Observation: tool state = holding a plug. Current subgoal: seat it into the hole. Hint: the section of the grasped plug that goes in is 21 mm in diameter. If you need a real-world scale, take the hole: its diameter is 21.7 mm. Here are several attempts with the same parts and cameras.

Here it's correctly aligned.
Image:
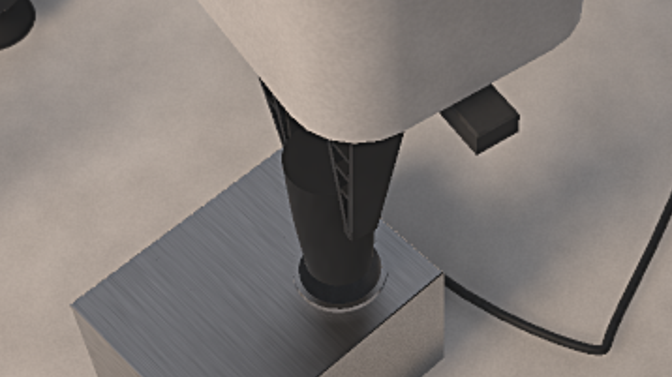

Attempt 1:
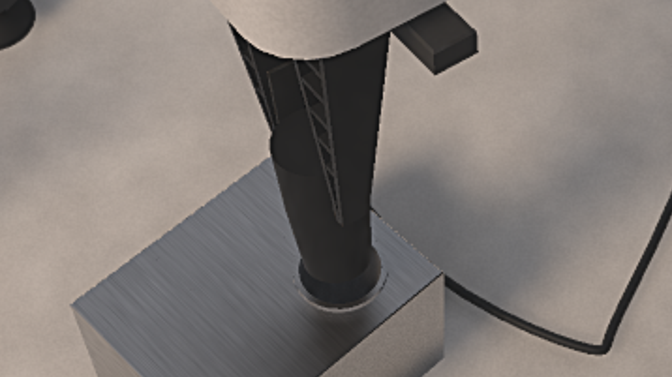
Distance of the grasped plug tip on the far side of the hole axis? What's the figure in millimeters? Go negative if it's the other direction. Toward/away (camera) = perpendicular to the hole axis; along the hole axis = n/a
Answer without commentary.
-3.1
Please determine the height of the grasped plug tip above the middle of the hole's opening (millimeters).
11.1 mm

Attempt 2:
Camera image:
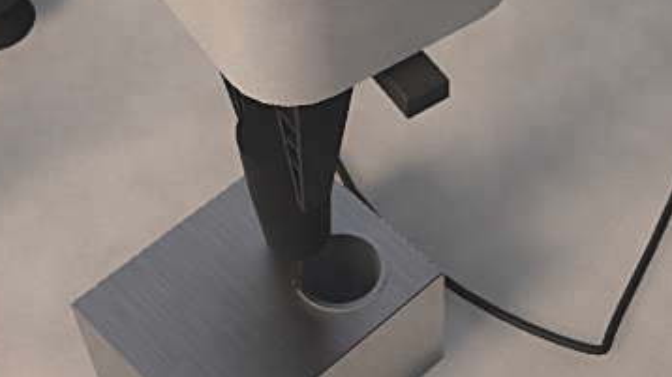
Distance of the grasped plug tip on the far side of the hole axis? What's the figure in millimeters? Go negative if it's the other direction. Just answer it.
12.2
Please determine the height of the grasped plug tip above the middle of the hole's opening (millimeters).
1.0 mm

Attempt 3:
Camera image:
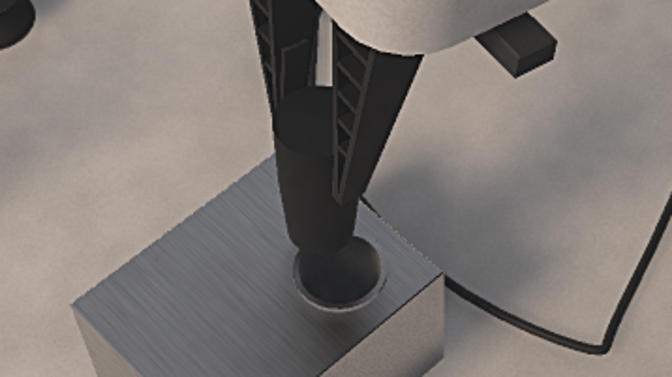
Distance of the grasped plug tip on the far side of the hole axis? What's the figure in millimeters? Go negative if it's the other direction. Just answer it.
9.4
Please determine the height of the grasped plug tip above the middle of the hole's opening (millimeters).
6.3 mm

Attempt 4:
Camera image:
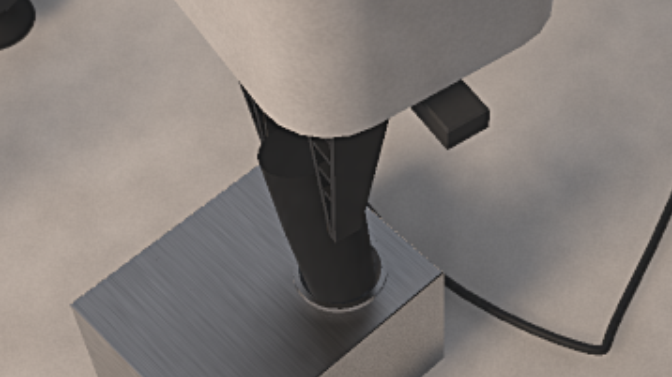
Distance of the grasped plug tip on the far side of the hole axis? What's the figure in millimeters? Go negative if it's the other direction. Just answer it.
-6.4
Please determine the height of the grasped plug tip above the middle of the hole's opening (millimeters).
5.1 mm

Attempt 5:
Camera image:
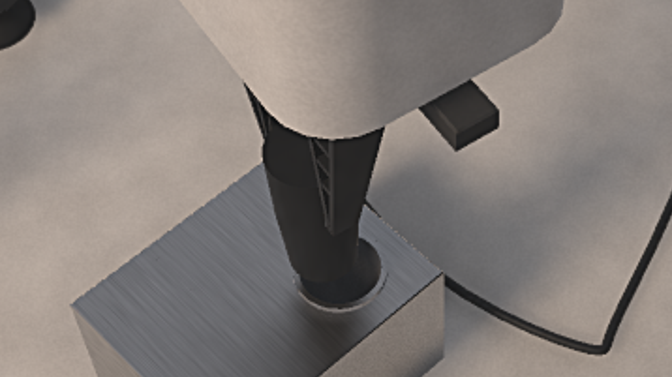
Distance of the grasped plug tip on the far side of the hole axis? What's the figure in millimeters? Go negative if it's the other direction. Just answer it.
-1.1
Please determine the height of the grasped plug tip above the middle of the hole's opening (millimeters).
9.7 mm
